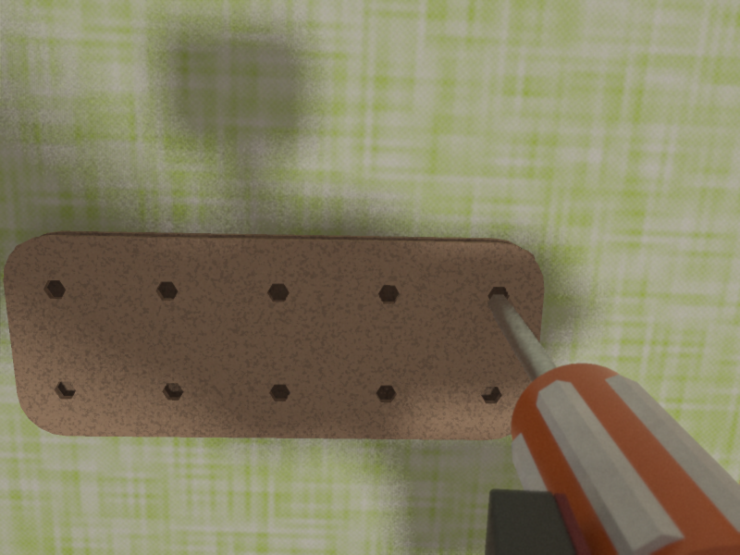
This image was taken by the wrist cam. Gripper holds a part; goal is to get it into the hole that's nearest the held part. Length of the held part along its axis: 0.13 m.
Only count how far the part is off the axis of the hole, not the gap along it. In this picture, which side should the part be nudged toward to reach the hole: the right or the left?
It should be nudged toward the right.
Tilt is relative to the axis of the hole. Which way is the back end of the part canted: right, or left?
It's canted left.
